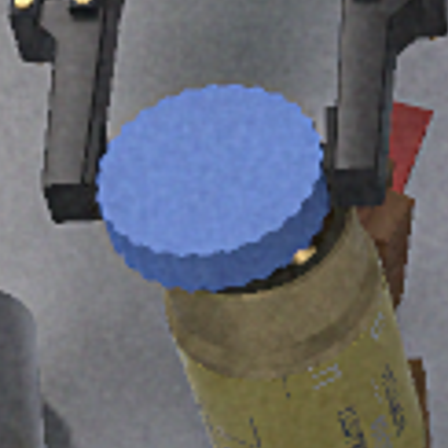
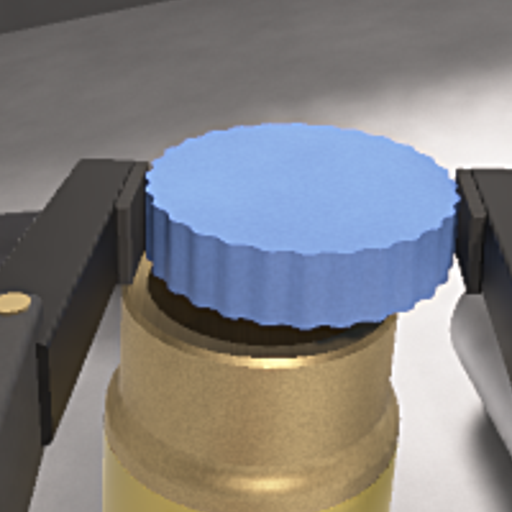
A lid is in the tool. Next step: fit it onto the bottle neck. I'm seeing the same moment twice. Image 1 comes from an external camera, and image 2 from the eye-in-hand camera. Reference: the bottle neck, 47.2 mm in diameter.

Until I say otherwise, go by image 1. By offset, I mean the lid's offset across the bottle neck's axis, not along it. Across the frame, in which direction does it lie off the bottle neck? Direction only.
left
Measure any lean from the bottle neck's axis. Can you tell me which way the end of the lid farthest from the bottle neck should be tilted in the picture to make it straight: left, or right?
Left
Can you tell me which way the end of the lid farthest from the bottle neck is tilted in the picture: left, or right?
Right
